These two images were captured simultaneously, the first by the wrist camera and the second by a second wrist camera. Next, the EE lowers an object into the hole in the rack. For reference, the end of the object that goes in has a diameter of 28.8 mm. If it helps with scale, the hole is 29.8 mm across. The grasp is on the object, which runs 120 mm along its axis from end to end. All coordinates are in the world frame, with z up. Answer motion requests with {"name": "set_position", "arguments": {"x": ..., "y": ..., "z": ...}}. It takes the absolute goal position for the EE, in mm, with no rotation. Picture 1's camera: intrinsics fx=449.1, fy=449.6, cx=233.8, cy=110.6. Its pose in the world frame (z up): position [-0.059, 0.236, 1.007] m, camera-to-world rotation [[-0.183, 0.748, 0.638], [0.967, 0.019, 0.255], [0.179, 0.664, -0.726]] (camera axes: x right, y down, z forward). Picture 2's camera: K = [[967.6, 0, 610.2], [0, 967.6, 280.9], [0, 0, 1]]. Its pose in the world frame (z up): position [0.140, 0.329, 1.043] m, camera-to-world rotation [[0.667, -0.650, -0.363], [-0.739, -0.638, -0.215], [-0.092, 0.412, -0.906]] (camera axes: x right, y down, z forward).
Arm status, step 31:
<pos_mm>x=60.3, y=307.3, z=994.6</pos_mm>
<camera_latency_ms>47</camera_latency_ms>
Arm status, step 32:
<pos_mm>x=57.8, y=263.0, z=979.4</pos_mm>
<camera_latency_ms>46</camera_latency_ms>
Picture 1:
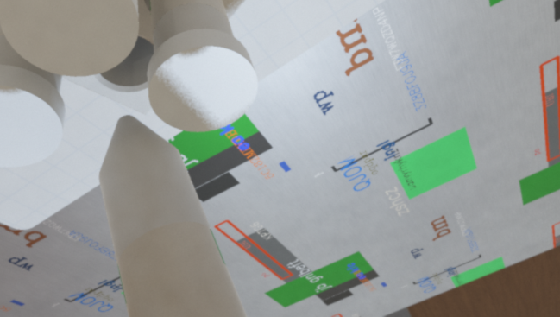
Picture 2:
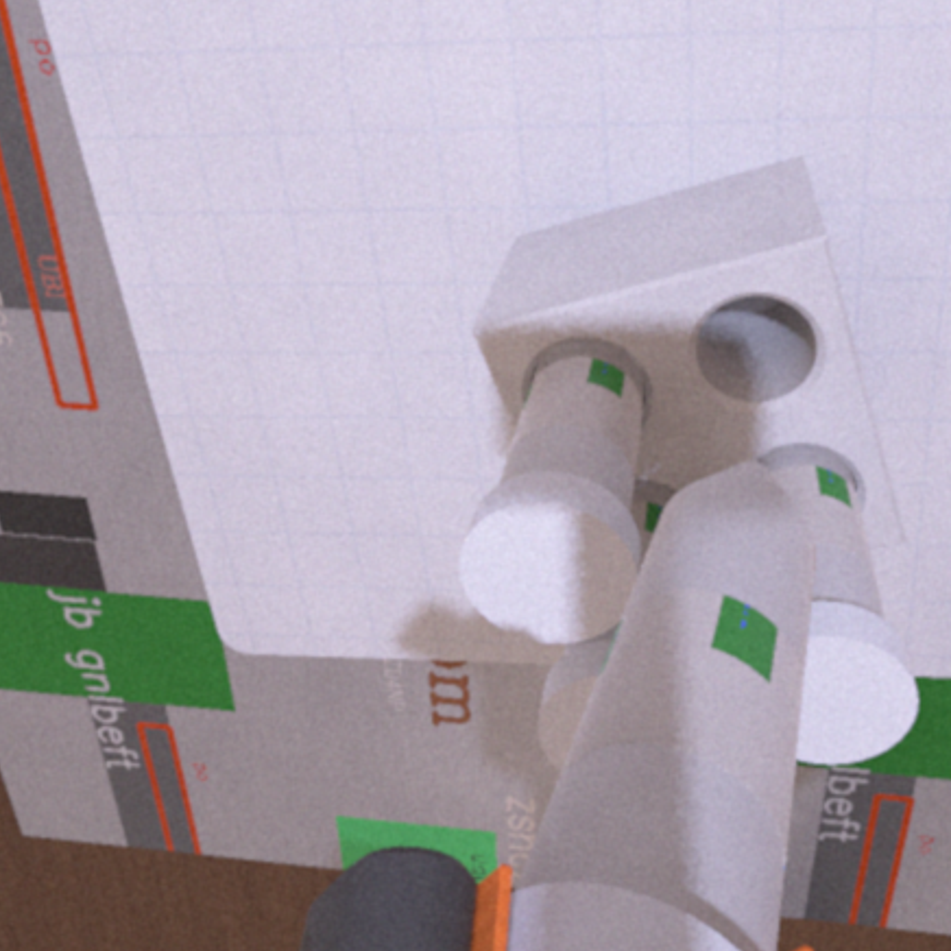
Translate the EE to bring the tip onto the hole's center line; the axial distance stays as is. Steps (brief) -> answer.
Now at x=57.8, y=263.0, z=979.4
Move by x=4.8, y=1.0, z=0.0
x: 57.8 + 4.8 = 62.6
y: 263.0 + 1.0 = 264.0
z: 979.4 + 0.0 = 979.4
Answer: {"name": "set_position", "arguments": {"x": 62.6, "y": 264.0, "z": 979.4}}

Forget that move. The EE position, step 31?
x=60.3, y=307.3, z=994.6
